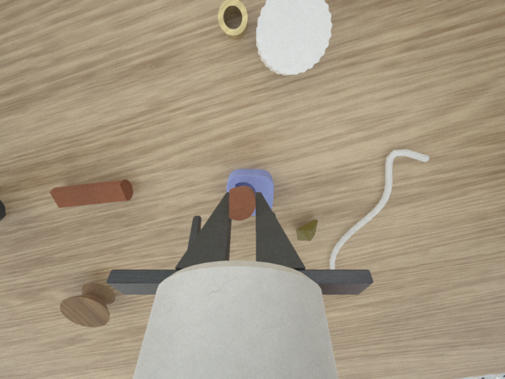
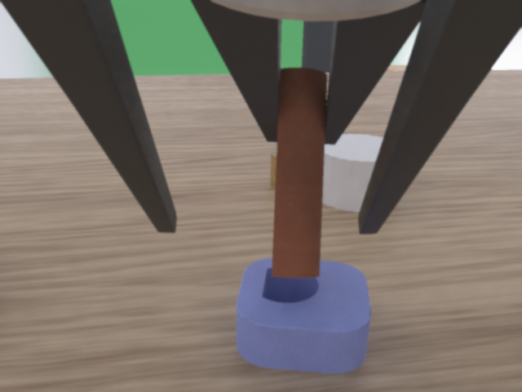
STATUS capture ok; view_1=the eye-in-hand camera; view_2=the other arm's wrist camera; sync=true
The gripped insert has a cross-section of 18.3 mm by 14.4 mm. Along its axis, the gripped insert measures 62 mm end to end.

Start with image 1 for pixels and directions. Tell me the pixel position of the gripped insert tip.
[244, 196]
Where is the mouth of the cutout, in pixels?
[243, 193]
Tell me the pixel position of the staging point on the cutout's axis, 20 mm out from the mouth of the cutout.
[241, 205]
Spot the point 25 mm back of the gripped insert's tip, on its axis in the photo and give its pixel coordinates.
[242, 199]
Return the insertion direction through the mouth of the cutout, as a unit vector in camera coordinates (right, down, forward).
[0.00, -0.45, 0.89]
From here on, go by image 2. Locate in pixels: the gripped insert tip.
[289, 274]
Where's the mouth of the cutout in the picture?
[285, 283]
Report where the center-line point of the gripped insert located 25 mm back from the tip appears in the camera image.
[293, 192]
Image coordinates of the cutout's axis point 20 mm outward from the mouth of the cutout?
[287, 226]
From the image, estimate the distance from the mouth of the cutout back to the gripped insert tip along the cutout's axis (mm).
4.1
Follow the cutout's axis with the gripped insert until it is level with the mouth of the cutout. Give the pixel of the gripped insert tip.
[289, 285]
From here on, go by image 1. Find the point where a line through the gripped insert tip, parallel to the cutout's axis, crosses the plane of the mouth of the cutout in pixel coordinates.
[244, 194]
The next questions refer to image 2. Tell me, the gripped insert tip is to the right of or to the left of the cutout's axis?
right
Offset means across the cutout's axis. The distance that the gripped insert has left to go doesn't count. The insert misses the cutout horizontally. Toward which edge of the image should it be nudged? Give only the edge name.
left
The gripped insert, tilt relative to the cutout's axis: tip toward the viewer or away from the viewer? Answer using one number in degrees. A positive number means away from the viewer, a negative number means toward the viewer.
-25
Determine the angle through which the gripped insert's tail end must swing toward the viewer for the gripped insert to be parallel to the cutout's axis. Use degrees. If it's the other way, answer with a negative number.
25
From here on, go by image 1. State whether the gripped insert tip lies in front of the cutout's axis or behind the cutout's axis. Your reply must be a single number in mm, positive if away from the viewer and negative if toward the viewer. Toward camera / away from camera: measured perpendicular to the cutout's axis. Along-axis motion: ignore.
0.9
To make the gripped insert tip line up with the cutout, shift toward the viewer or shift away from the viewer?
toward
